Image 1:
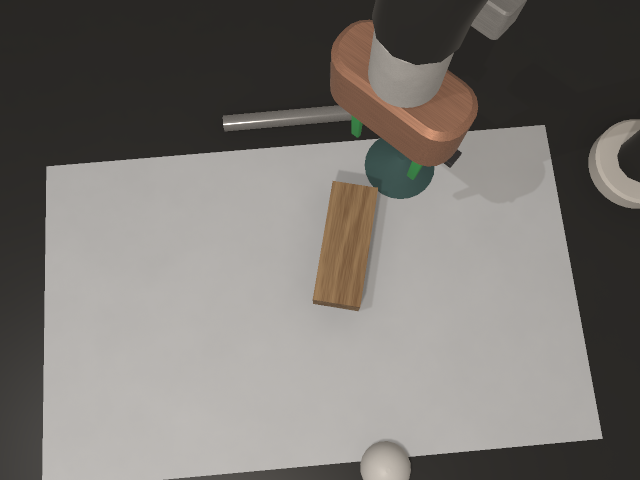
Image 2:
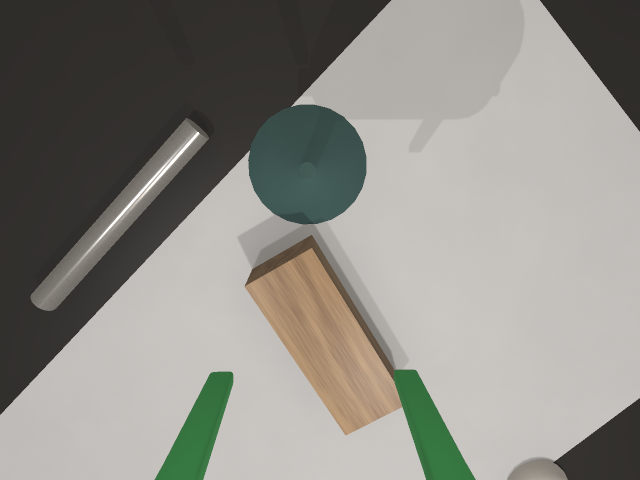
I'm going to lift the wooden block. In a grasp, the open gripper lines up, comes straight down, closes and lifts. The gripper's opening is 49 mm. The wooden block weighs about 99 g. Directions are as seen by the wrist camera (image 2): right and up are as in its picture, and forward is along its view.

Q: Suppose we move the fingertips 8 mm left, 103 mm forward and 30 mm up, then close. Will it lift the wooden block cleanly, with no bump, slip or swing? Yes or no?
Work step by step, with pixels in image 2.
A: Open fingertips: (258, 261) and (347, 260)
Their height above the table: 34 mm
Way in: clear.
Between the pads: nothing. They close 3 mm short of it.
Answer: No
